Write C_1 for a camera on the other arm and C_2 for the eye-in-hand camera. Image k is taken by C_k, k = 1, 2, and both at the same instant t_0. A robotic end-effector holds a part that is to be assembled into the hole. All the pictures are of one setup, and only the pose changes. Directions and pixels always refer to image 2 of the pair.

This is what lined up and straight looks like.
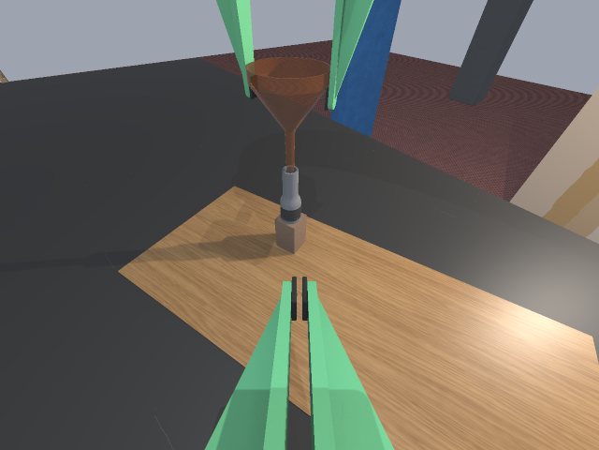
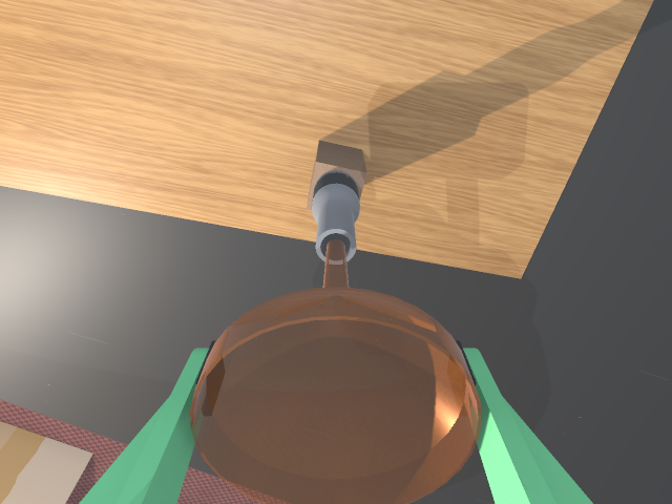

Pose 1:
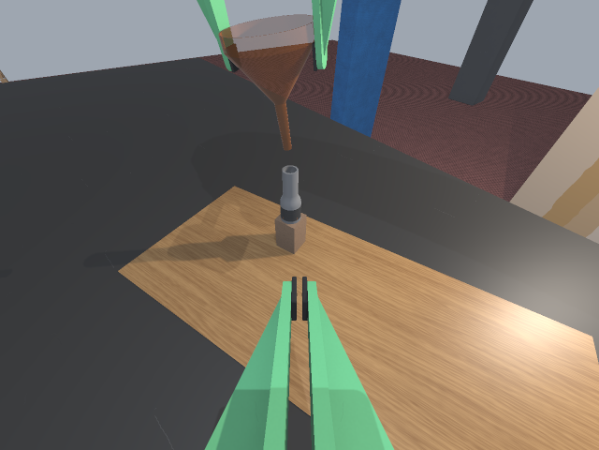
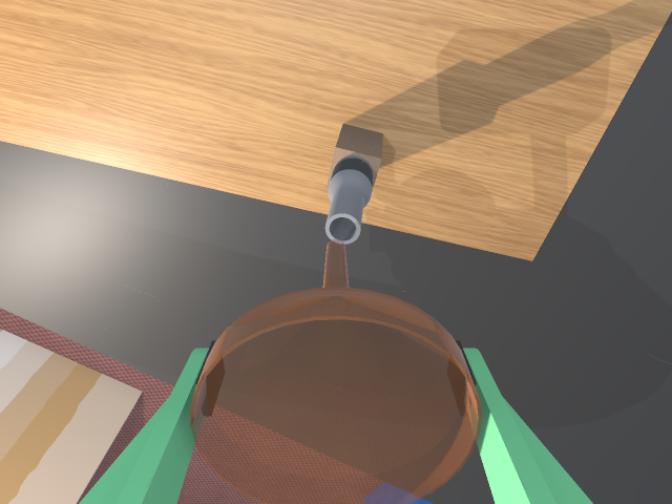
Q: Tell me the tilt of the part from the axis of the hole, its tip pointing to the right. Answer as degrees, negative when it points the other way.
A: -5
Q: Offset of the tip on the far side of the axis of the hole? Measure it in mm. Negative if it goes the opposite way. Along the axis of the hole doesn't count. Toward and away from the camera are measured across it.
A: -6.5
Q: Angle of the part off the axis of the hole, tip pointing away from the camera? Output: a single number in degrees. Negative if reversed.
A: 6
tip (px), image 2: (335,247)
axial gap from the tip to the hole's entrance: 26.2 mm

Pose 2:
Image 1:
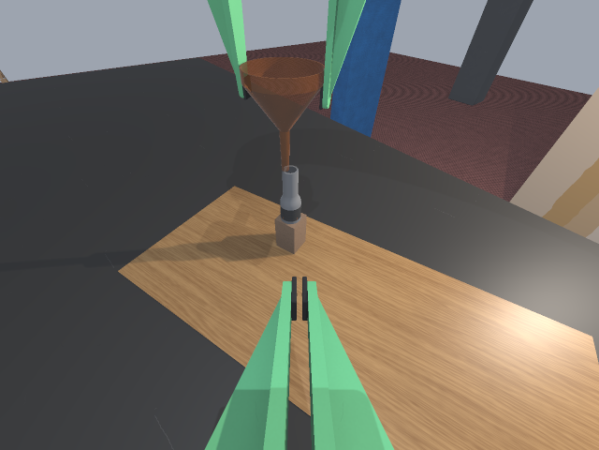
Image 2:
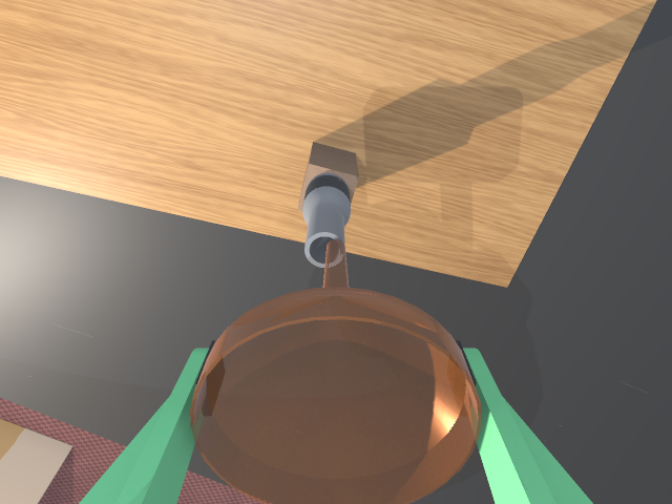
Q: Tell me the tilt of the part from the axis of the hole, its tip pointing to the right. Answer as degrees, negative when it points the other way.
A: 0
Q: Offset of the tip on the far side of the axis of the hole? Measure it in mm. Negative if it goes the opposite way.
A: -1.6
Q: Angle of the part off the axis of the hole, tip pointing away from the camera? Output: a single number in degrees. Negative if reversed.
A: 0
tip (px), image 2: (335,247)
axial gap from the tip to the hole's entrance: 0.2 mm
